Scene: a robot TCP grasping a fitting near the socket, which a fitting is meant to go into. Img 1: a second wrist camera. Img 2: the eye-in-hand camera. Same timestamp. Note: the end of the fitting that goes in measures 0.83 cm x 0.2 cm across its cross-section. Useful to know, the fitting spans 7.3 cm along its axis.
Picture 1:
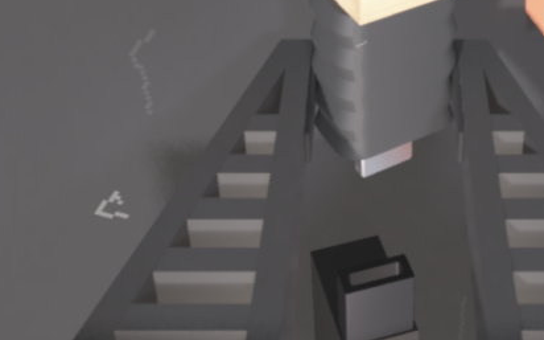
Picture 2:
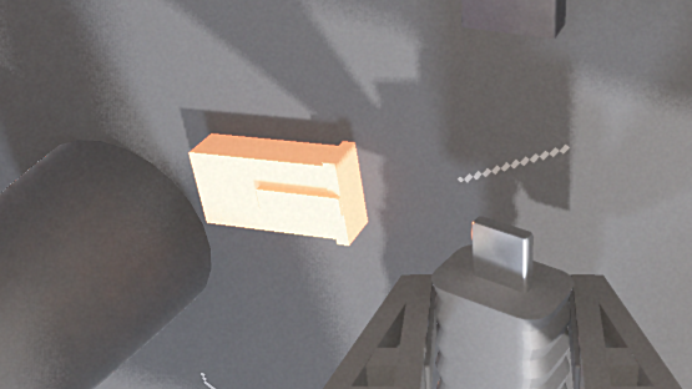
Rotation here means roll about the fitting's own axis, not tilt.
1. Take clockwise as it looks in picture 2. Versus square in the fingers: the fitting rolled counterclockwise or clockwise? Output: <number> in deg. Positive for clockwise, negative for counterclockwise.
30.4

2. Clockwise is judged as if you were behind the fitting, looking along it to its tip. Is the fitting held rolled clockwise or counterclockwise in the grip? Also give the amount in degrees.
counterclockwise, 30.4°

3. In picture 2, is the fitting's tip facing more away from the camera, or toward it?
toward
